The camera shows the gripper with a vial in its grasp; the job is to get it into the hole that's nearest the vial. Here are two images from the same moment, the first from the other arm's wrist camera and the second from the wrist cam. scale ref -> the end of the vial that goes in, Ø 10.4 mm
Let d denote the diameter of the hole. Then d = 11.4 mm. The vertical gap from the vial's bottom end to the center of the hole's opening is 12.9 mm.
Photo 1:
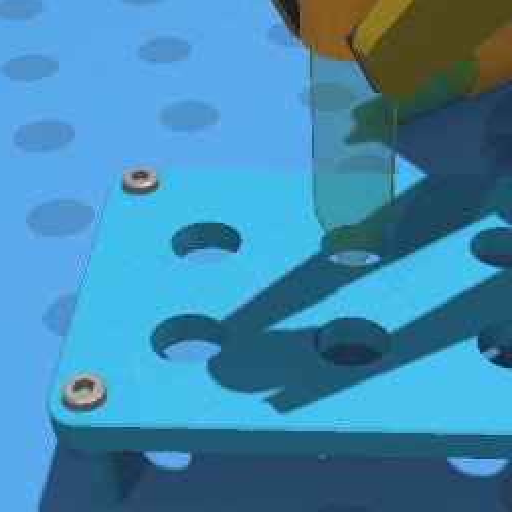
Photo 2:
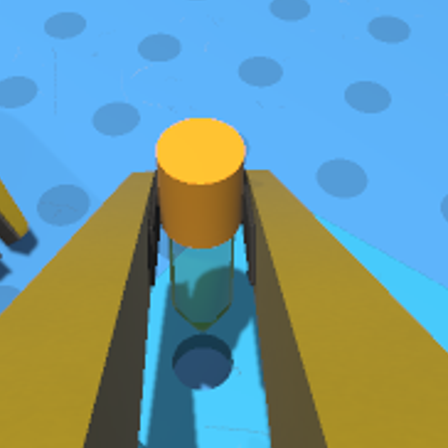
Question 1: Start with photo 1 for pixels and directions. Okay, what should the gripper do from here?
It's lined up and straight, so guide it straight in.
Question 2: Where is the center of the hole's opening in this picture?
(351, 341)
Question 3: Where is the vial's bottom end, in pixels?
(352, 266)
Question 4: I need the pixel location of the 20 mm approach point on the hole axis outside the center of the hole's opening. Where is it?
(352, 221)
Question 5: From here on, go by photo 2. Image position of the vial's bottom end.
(202, 325)
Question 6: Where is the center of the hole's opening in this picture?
(202, 361)
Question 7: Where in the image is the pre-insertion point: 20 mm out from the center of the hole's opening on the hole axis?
(201, 302)
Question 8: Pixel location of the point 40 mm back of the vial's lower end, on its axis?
(200, 177)
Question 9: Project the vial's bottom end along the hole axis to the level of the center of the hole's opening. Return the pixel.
(202, 361)
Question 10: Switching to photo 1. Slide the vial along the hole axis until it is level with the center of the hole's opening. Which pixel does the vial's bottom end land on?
(351, 340)
